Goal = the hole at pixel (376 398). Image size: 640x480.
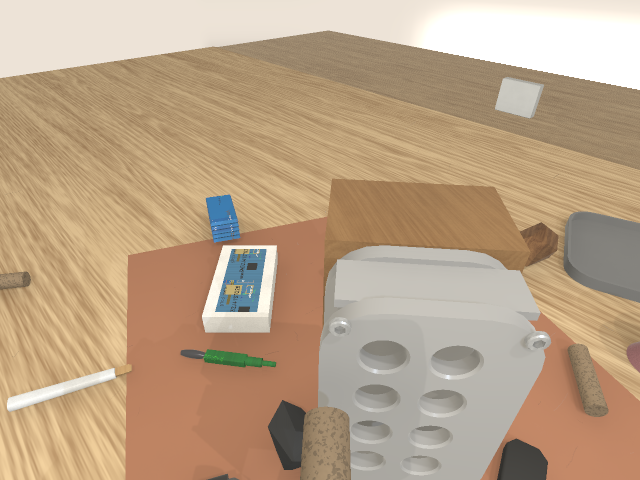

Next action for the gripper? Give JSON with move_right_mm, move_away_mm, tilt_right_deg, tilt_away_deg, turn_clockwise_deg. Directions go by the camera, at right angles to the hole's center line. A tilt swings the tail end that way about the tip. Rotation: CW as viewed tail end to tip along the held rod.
{"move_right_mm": 14.6, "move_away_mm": 6.2, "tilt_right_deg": -3, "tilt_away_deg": -1, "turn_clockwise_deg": 0}
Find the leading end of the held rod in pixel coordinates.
(326, 419)
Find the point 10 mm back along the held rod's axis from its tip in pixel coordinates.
(326, 455)
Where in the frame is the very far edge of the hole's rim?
(375, 410)
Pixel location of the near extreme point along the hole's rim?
(377, 386)
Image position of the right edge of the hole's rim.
(397, 399)
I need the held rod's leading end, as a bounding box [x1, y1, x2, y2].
[304, 406, 349, 430]
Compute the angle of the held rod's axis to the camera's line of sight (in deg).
61.1°
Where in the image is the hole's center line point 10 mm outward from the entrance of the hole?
(377, 429)
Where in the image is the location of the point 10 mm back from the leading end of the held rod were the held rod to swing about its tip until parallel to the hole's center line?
(324, 454)
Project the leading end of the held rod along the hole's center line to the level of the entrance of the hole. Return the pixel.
(329, 384)
